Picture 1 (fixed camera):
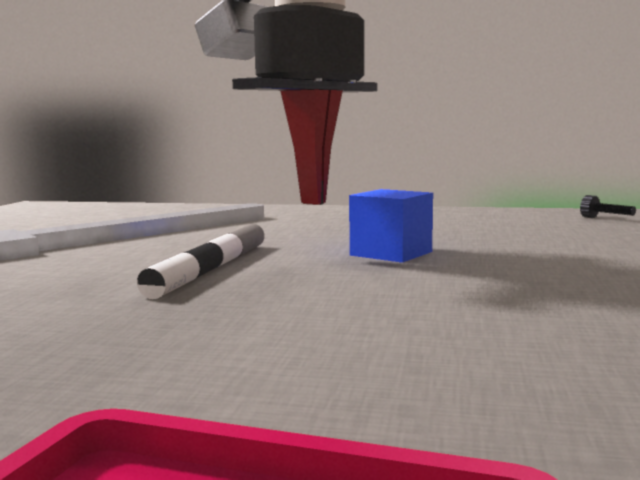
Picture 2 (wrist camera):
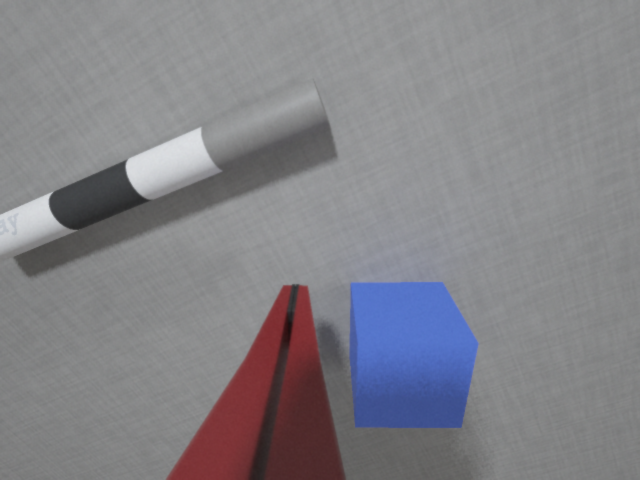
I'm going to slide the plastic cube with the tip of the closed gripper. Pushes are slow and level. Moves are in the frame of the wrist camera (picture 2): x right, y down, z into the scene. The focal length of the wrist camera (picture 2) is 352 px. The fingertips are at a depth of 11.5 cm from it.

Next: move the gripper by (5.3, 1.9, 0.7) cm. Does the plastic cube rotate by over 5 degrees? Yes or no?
Yes

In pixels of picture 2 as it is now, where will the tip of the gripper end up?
(452, 352)

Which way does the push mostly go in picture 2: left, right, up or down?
right

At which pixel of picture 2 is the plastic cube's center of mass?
(401, 349)

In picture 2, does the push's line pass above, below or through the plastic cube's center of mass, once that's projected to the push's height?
Above it
